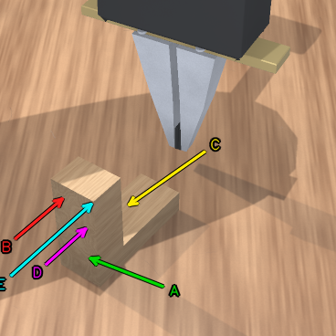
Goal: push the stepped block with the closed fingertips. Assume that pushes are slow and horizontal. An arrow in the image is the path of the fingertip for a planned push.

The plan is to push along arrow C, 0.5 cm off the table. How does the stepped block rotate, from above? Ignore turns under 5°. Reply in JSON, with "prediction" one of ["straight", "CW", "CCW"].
{"prediction": "CCW"}
